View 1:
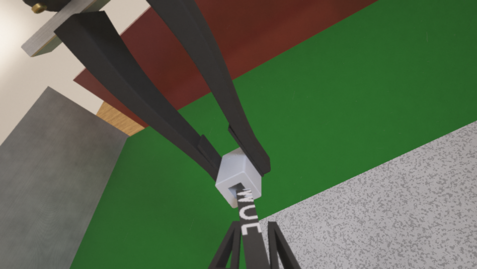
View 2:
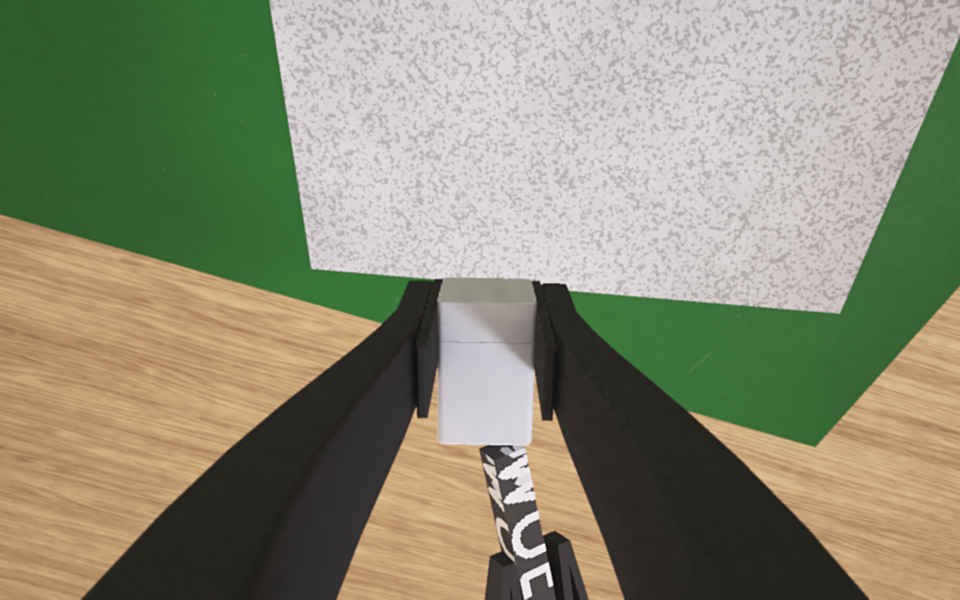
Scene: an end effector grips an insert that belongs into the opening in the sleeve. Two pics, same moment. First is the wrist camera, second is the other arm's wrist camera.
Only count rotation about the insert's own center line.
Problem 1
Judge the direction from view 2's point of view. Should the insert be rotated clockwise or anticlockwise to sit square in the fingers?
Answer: anticlockwise
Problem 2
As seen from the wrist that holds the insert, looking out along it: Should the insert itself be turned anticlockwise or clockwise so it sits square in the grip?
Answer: clockwise
